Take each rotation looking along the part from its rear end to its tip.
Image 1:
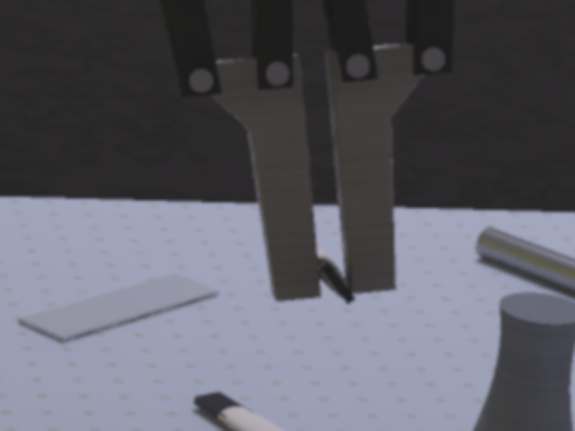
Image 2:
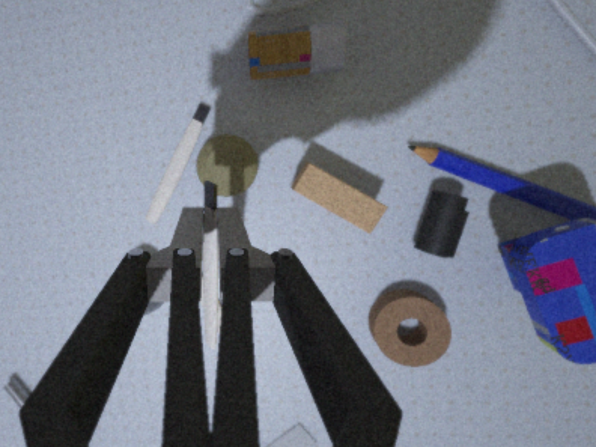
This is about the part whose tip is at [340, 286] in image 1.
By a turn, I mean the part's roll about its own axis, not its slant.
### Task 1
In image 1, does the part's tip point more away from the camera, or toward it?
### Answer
Toward
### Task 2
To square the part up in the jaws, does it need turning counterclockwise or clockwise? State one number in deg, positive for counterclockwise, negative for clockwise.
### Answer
31
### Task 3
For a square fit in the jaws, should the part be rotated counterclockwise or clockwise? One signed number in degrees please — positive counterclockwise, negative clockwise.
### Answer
31
